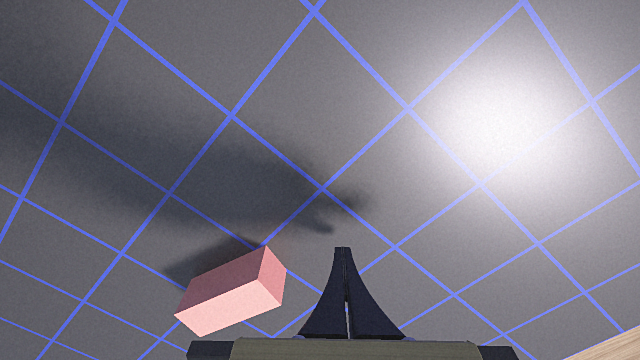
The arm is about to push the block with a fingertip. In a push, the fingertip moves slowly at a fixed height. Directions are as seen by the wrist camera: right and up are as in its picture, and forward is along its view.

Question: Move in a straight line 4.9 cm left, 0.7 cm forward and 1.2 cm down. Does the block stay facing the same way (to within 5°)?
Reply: No.

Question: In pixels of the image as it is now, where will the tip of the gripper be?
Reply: (248, 269)

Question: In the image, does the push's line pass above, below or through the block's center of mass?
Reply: Above it

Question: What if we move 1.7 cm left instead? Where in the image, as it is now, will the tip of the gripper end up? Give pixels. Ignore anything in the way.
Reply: (307, 250)

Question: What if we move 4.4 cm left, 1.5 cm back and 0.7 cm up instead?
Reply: (245, 242)

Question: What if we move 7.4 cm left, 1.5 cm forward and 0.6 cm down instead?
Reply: (205, 255)
